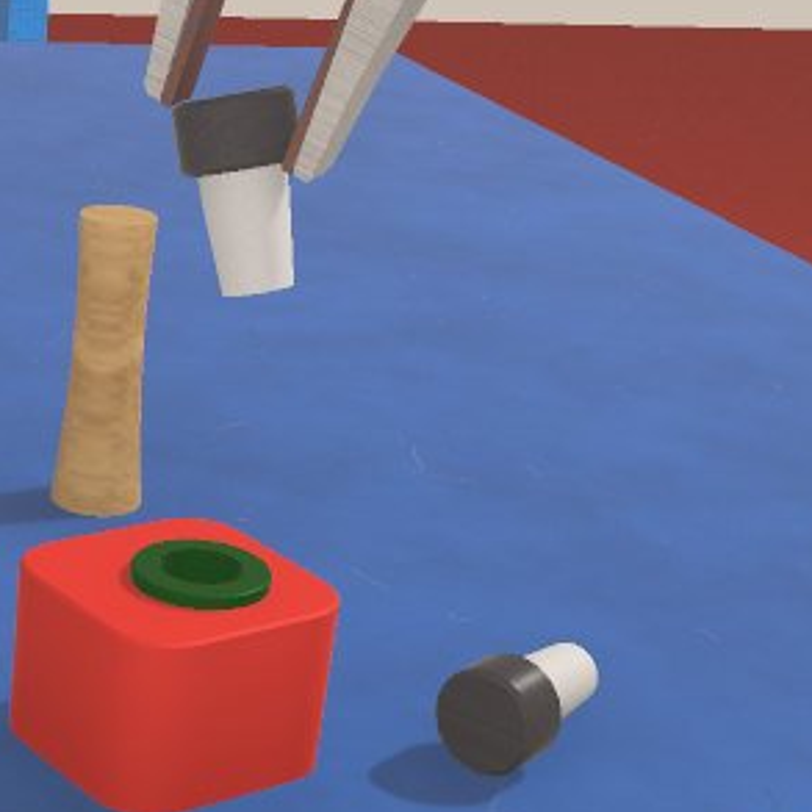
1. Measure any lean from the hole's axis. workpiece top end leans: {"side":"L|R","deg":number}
{"side":"L","deg":15}
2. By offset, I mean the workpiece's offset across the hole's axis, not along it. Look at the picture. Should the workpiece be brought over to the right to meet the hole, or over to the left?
left
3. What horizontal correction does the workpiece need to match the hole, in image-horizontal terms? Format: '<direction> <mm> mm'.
left 4.2 mm
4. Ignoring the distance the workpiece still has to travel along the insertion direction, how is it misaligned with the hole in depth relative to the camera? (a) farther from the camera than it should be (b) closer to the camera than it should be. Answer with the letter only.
a
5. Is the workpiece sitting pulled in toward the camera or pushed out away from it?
Pushed out away from the camera, 11.0 mm.
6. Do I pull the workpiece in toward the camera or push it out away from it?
Pull it in toward the camera, 11.0 mm.
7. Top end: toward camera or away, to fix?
toward
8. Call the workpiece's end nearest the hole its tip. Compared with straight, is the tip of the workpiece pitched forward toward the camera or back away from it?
The tip is pitched forward toward the camera.
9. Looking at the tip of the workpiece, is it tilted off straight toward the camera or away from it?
Toward
